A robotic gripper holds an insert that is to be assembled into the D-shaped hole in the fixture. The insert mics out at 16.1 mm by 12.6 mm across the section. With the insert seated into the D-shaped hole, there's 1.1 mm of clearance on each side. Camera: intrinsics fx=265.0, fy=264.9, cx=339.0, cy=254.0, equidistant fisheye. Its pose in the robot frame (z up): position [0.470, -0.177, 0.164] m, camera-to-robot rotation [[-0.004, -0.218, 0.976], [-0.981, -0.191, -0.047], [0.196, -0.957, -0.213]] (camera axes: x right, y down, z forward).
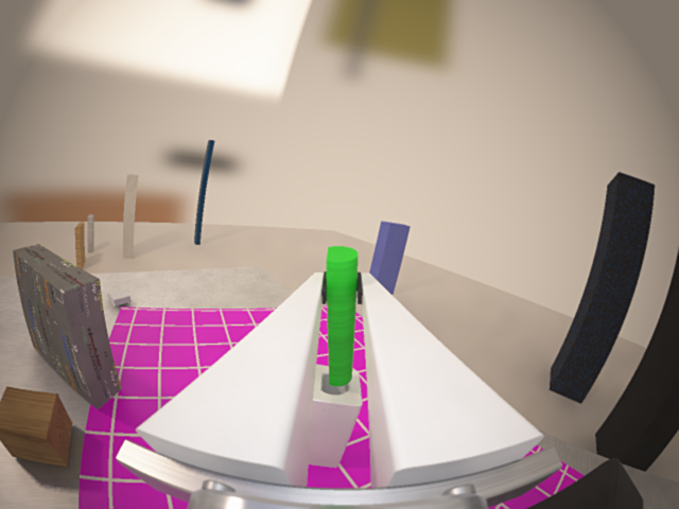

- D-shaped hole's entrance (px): [332, 383]
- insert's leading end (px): [337, 375]
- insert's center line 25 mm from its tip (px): [338, 344]
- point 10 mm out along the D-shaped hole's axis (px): [336, 369]
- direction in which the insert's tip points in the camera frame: [-0.01, 0.91, 0.41]
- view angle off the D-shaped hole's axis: 50.2°
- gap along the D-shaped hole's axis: 0.43 cm
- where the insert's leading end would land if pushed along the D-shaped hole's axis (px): [336, 381]
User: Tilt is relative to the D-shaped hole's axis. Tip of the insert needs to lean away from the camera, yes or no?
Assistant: No
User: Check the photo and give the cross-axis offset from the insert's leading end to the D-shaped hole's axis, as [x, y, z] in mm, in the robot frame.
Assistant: [-2.2, 2.1, 0.0]
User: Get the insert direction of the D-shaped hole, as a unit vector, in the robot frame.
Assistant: [0.00, 0.00, -1.00]
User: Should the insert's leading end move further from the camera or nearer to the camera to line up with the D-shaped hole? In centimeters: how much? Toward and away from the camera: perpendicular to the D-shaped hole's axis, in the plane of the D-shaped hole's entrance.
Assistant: 0.24 cm nearer
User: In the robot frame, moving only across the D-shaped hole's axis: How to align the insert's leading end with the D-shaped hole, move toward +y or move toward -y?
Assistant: +y
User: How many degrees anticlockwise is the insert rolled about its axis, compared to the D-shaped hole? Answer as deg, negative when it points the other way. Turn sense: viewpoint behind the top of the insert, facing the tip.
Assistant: 0.0
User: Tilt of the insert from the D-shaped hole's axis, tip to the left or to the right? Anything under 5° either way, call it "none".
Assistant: right
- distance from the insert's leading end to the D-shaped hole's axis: 0.30 cm
